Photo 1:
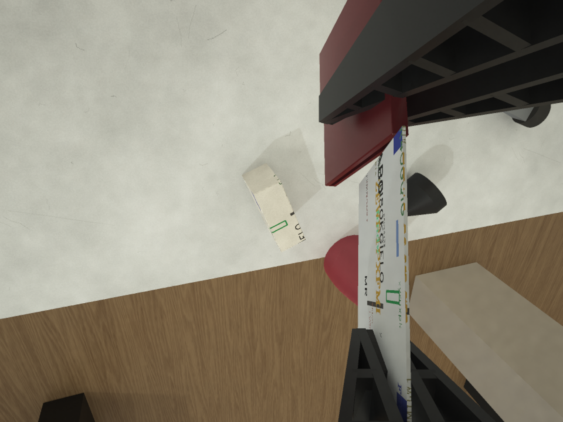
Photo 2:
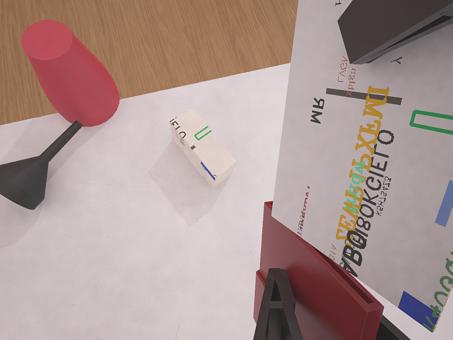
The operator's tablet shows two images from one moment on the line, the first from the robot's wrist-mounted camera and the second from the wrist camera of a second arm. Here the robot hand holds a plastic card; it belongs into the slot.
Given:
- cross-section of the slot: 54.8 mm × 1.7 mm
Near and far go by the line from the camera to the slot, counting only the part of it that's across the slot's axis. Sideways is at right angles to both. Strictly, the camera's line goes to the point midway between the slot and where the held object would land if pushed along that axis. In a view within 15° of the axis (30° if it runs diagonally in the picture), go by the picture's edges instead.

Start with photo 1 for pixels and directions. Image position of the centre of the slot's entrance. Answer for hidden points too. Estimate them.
(358, 166)
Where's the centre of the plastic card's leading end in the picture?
(377, 161)
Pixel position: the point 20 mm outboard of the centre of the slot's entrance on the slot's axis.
(360, 221)
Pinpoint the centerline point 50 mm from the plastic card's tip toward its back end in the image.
(377, 321)
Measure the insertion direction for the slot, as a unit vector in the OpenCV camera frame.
[0.01, -0.98, 0.19]
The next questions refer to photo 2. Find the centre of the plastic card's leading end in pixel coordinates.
(331, 259)
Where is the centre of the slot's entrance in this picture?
(308, 240)
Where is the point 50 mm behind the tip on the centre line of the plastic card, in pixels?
(372, 74)
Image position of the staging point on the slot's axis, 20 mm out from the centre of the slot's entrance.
(316, 184)
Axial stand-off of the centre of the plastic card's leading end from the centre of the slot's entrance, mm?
2 mm
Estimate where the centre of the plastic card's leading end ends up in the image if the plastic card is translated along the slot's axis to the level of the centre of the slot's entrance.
(330, 265)
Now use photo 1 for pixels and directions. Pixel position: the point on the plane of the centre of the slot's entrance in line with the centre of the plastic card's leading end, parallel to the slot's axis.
(376, 154)
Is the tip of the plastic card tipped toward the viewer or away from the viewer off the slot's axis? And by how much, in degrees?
Away, 1°
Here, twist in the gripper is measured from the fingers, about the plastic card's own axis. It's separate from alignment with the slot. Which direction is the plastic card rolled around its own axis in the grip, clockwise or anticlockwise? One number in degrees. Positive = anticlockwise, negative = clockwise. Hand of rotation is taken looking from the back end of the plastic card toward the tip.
0
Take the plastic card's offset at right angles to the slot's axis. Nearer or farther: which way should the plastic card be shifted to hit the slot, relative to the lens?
Farther
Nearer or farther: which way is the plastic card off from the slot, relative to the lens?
Nearer
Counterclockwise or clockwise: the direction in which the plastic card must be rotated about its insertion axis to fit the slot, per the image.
clockwise
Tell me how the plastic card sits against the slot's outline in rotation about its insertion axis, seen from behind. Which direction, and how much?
Counterclockwise, 13 degrees
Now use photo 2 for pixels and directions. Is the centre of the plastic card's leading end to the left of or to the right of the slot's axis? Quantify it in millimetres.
Right, 7 mm
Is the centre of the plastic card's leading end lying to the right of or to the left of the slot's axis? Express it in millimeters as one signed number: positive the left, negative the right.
-7
